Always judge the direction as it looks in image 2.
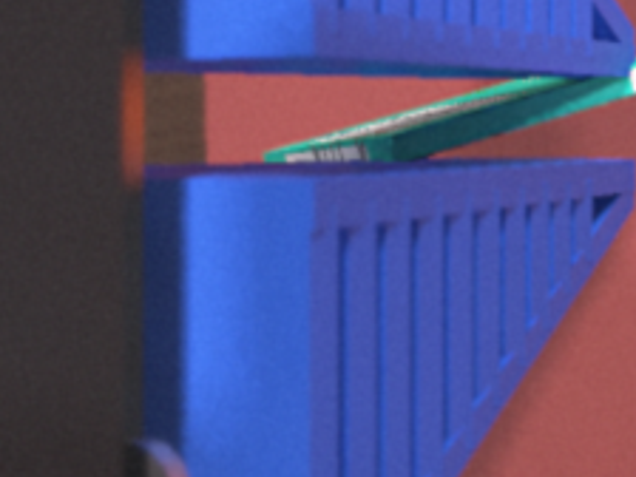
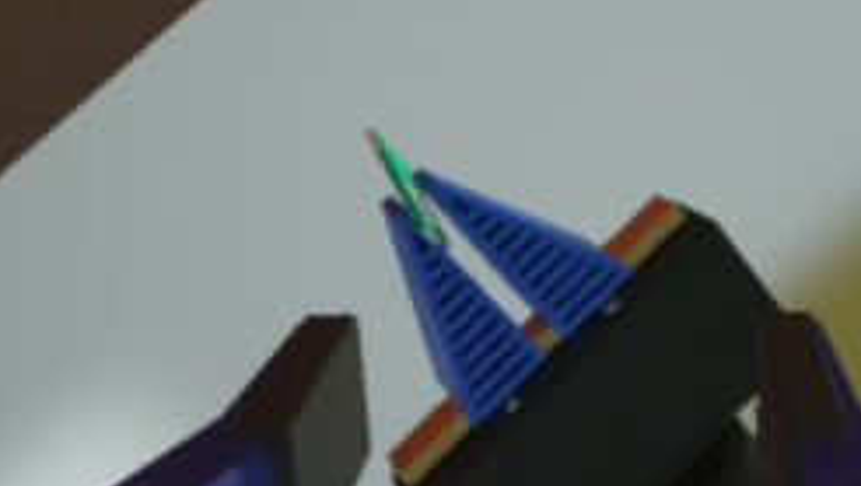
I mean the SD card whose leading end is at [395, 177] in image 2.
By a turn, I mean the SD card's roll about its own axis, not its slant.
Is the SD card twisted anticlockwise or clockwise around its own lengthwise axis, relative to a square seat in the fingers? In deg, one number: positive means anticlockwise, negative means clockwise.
-15
